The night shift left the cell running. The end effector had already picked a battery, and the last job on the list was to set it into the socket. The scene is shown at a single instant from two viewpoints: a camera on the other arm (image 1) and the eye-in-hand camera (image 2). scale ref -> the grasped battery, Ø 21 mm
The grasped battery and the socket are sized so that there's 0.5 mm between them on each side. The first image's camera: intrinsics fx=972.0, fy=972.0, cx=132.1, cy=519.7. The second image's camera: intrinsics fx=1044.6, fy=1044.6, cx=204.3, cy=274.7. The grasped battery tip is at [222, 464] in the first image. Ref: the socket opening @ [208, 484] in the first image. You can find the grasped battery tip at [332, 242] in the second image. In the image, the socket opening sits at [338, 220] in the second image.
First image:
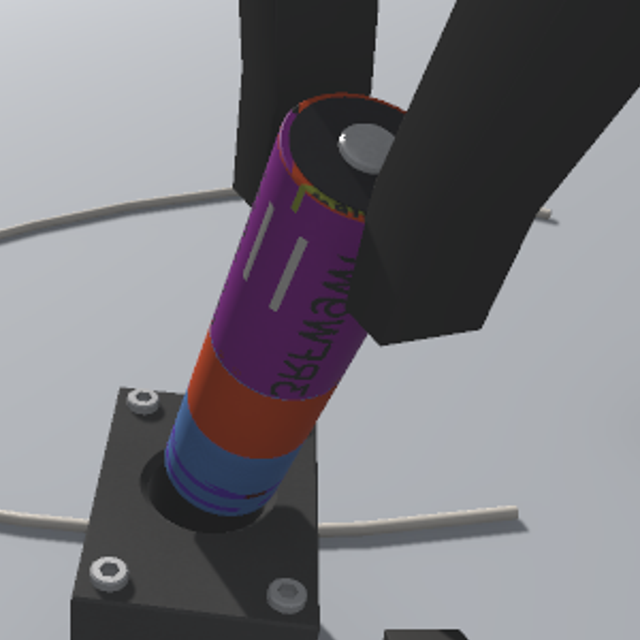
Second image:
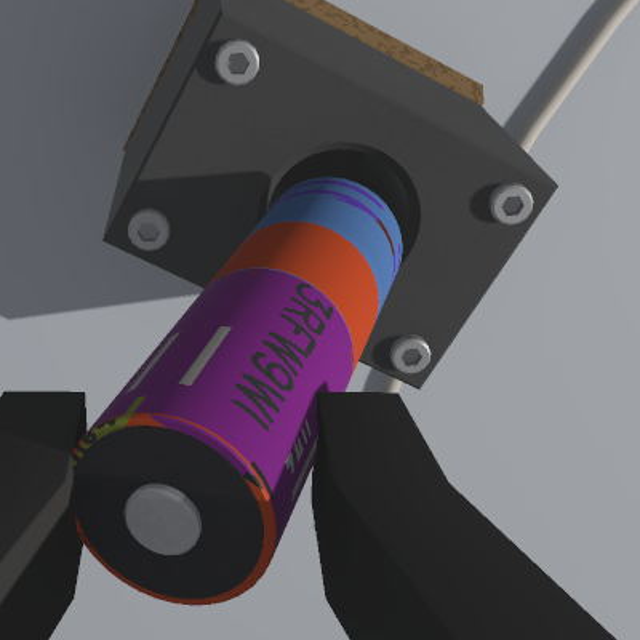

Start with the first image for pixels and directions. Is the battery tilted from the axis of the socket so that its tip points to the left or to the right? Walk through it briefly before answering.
Tip at [222, 464]
50 mm back along its center line: [312, 272]
If it were straight, that would be at [258, 199]
The difference has a component of 60.3 px to the right
At about 7.31 px/mm, that's 60.3 / 7.31 = 8.2 mm
Its tail end leans asin(8.2 / 50) = 9° that way, so its tip points to the left
=> Left
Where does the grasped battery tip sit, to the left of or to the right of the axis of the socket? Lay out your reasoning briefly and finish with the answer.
Tip at [222, 464], socket at [208, 484]
Gap along the axis ≈ 5.7 mm
Pushed straight in, it lands at [219, 488]
Its miss has a component of 10.8 px to the right
Scale that way ≈ 5.5 px/mm
Offset = 10.8 / 5.5 = 2.0 mm
=> Right
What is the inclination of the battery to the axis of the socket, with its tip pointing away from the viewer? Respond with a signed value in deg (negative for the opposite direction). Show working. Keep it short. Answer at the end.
If it were straight, the battery would be seen about 50° from end-on
It's seen about 34° from end-on
Its tail end leans 50 - 34 = 16° toward the viewer, so its tip points away from the viewer
=> +16
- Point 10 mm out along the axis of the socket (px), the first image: [214, 442]
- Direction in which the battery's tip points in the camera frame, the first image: [-0.16, 0.46, 0.87]
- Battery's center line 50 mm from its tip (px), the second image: [231, 408]
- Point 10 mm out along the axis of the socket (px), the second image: [346, 244]
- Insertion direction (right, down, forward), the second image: [0.00, -0.40, 0.92]
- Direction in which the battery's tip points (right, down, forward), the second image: [0.33, -0.39, 0.86]
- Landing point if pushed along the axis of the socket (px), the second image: [328, 229]
